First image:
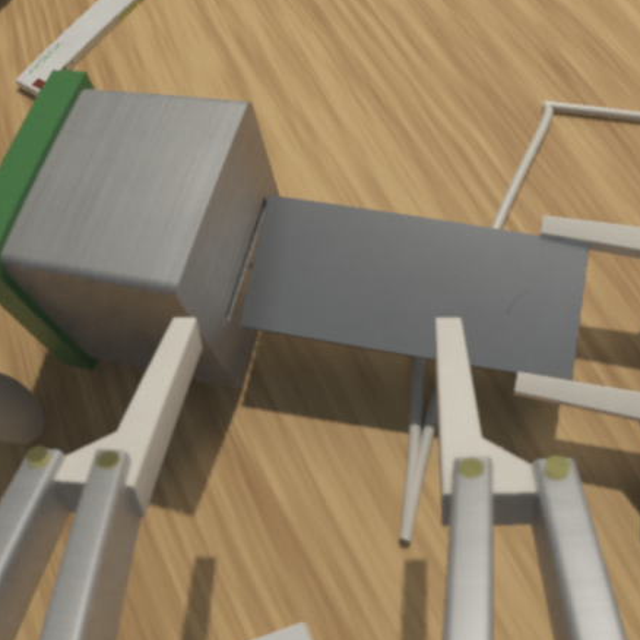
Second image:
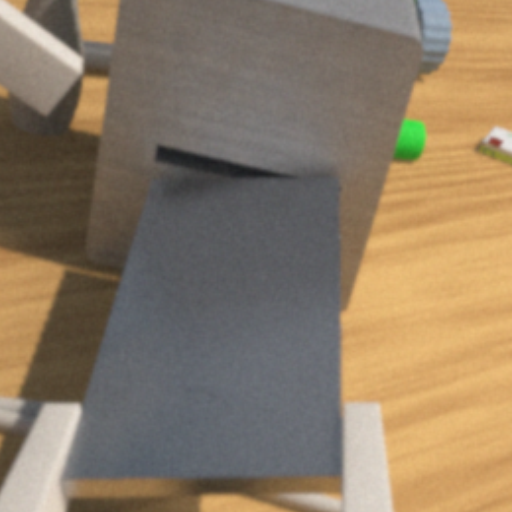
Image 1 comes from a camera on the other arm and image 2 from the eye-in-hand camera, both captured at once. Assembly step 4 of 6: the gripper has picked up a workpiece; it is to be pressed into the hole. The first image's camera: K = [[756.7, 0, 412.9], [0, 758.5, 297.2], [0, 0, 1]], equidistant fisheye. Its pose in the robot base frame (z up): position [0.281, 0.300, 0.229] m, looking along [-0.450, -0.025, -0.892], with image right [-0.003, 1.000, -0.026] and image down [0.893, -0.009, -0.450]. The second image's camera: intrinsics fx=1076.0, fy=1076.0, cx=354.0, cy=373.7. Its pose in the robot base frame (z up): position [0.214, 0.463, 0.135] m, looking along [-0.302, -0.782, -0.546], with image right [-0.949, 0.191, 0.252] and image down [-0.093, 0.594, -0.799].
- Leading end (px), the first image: (255, 260)
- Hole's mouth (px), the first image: (247, 256)
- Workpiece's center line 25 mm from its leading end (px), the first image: (333, 272)
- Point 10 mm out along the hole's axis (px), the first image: (277, 261)
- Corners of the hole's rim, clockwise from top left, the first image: (264, 195), (267, 203), (228, 320), (225, 314)
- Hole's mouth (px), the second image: (248, 174)
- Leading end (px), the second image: (246, 186)
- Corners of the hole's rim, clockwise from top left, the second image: (156, 143), (342, 187), (337, 204), (153, 161)
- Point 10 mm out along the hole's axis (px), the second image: (245, 193)
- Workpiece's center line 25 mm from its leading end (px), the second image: (238, 241)
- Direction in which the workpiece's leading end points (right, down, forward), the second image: [-0.02, -0.59, 0.81]
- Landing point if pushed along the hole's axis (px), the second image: (247, 182)
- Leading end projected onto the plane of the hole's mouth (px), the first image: (248, 259)

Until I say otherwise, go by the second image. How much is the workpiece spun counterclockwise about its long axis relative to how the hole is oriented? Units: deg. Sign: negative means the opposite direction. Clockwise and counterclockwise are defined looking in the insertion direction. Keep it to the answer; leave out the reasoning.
15

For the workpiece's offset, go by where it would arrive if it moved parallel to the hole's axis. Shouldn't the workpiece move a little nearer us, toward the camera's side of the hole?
Yes

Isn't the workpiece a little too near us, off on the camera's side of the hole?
No

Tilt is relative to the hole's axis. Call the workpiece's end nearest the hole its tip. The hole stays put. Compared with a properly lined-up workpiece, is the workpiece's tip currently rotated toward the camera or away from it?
The tip is rotated 2° toward the camera.

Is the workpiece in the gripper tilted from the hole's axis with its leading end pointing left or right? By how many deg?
1° left
